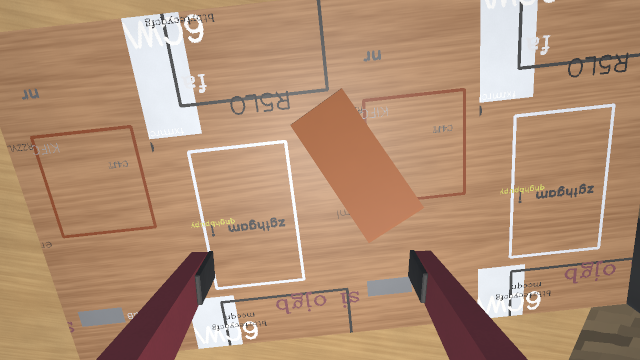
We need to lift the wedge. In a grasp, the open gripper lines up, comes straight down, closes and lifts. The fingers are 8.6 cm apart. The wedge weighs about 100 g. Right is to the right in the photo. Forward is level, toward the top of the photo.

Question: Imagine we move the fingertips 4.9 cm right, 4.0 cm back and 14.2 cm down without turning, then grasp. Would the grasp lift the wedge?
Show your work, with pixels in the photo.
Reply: Open fingertips: (319, 223) and (421, 222)
Their height above the table: 1.4 cm
Way in: clear.
The fingers overlap it by 2.5 cm from their tips.
They meet a corner or a slope.
That's too steep for friction to hold.
Answer: No.
